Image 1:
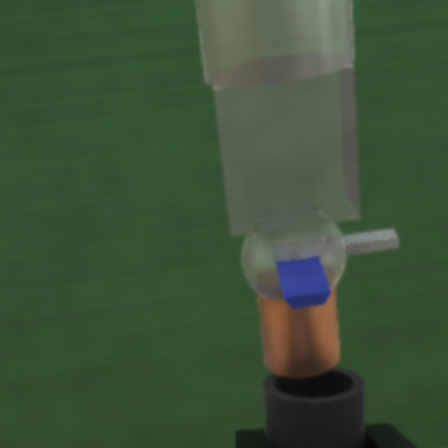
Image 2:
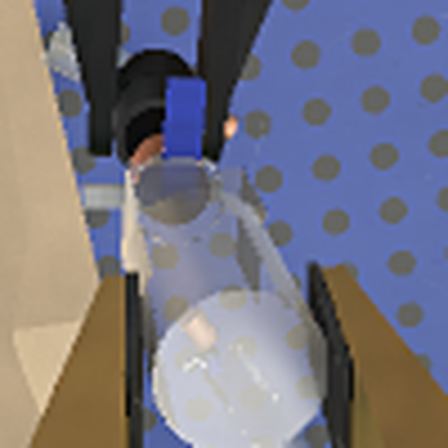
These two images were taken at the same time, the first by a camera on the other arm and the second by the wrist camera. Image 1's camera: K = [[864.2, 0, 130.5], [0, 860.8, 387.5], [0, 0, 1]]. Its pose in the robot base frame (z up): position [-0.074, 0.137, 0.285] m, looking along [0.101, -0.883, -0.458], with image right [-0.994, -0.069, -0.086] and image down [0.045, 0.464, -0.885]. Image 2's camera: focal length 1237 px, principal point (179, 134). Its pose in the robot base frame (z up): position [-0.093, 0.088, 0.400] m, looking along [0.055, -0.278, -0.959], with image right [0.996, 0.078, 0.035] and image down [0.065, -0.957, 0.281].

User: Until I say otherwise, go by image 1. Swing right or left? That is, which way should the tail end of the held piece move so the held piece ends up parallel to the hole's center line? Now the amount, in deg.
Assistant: right, 3°
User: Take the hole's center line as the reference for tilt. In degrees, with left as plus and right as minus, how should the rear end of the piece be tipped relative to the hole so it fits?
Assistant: -3°
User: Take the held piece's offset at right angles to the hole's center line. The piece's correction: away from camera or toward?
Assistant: Toward the camera.
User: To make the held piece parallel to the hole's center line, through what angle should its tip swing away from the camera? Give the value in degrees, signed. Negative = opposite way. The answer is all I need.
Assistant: -8
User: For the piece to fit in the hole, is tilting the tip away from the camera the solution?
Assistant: No
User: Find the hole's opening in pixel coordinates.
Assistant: (313, 383)
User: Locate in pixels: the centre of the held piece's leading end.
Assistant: (301, 360)
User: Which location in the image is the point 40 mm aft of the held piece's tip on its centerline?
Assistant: (275, 33)
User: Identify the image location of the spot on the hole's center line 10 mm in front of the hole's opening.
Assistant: (312, 307)
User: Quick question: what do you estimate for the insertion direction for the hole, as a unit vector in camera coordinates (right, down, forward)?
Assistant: [0.09, 0.92, 0.37]
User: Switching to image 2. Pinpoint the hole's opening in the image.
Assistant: (158, 140)
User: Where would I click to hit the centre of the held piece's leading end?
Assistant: (165, 165)
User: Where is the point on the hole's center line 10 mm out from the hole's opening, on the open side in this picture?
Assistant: (159, 168)
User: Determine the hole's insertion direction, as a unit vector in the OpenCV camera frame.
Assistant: [-0.03, -0.37, 0.93]
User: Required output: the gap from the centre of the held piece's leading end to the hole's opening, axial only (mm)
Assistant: 2 mm
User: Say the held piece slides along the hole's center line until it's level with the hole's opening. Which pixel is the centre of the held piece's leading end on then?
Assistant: (164, 160)
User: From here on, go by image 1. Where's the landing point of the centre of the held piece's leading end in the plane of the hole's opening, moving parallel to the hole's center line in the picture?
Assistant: (301, 374)
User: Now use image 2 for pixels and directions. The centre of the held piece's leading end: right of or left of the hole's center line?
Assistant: right
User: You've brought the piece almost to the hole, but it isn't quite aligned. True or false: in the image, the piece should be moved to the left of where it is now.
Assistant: True
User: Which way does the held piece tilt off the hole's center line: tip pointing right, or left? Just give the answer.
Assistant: left
